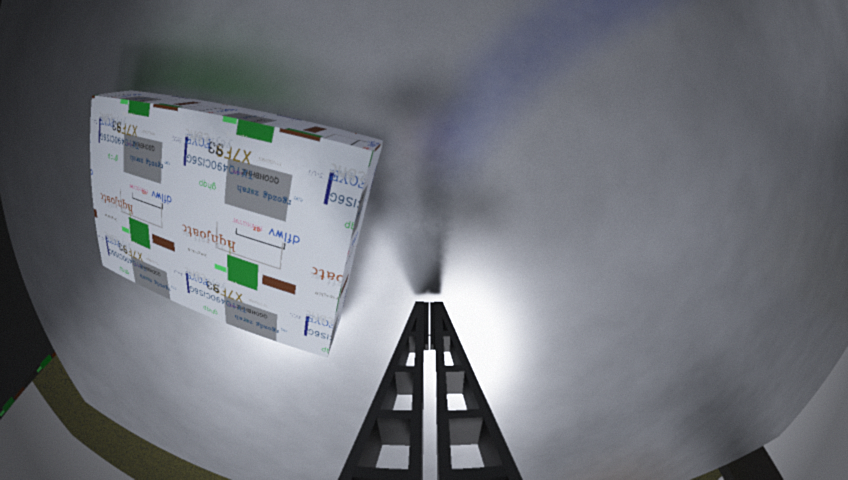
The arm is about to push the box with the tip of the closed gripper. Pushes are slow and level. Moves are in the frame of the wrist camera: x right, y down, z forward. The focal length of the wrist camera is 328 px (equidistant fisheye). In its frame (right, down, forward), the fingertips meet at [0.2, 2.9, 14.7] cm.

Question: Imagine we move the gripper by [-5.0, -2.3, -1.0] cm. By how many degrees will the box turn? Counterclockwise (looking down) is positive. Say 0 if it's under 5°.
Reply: 0

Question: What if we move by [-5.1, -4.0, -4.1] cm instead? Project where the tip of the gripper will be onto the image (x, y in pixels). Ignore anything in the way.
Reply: [284, 210]
